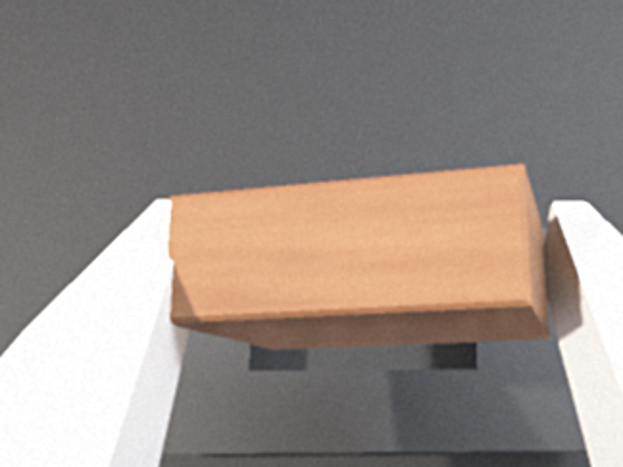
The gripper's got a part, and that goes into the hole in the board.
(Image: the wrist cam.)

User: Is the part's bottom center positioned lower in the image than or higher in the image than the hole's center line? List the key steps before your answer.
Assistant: Bottom at [405, 294], hole at [364, 327]
Gap along the axis ≈ 35.5 mm
Pushed straight in, it lands at [395, 324]
Its miss has a component of 3.5 px up in the image
Scale that way ≈ 4.63 px/mm
Offset = 3.5 / 4.63 = 0.8 mm
Answer: higher
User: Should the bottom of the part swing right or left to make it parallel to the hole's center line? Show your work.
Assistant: Bottom at [405, 294]
30 mm back along its center line: [353, 258]
If it were straight, that would be at [419, 252]
The difference has a component of 66.1 px left
At about 7.46 px/mm, that's 66.1 / 7.46 = 8.9 mm
Its tail end leans asin(8.9 / 30) = 17° that way, so its bottom points right
Answer: left
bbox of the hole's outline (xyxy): [248, 286, 477, 370]
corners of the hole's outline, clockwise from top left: [252, 286], [474, 287], [477, 369], [248, 370]
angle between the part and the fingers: 54 deg
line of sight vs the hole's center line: 8 deg
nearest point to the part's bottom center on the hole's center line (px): [366, 298]
